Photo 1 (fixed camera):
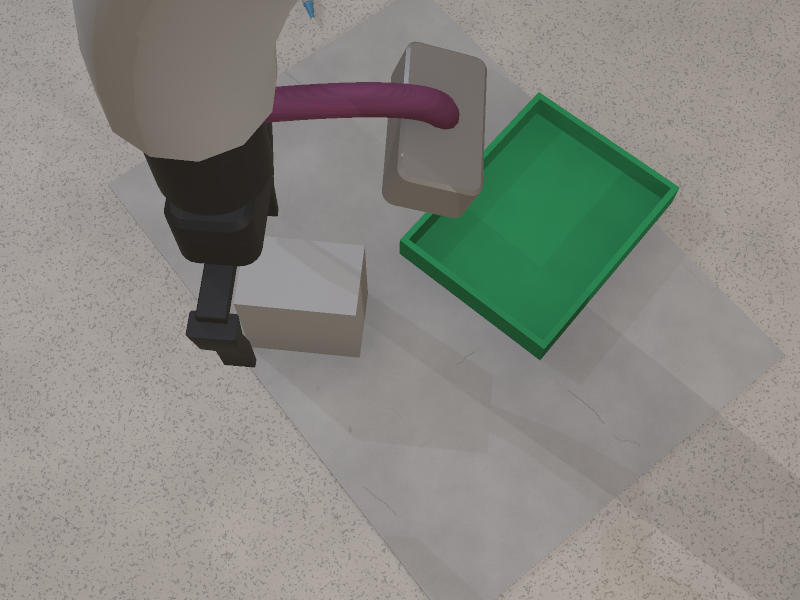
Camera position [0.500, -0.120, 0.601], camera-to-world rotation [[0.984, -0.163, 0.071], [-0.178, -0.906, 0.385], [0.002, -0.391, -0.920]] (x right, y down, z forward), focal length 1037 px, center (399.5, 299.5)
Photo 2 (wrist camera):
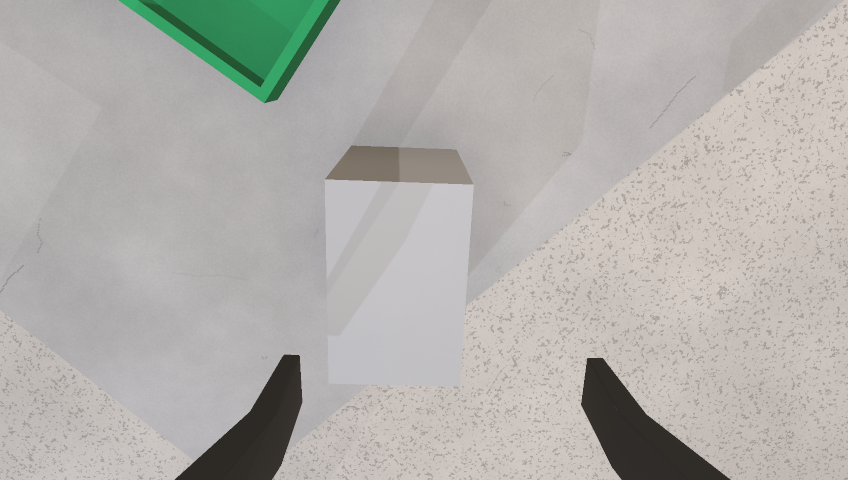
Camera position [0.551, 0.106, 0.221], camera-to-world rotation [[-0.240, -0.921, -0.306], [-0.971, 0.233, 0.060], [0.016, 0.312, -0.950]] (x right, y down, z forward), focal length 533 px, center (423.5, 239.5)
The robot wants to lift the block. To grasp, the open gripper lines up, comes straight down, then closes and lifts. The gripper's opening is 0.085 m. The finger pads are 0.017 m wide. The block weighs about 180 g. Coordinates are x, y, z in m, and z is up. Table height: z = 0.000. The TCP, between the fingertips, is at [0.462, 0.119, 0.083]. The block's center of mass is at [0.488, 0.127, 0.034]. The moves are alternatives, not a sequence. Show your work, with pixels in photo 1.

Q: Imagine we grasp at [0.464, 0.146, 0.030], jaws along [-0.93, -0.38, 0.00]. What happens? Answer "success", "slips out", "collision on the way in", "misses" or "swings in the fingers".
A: Open fingertips: [199, 313] and [322, 244]
Their height above the table: 0.030 m
Way in: clear.
The fingers overlap it by 0.038 m from their tips.
They meet a corner or a slope.
That's too steep for friction to hold.
Answer: slips out

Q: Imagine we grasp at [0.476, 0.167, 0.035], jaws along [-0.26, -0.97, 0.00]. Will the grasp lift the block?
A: Open fingertips: [266, 306] and [285, 181]
Their height above the table: 0.035 m
Way in: a finger hits the block at [273, 291].
Answer: No.

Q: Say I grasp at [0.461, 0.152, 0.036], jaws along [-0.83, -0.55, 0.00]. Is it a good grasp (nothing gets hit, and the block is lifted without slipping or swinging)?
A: Open fingertips: [199, 312] and [307, 223]
Their height above the table: 0.036 m
Way in: clear.
The fingers overlap it by 0.032 m from their tips.
They meet a corner or a slope.
That's too steep for friction to hold.
Answer: No
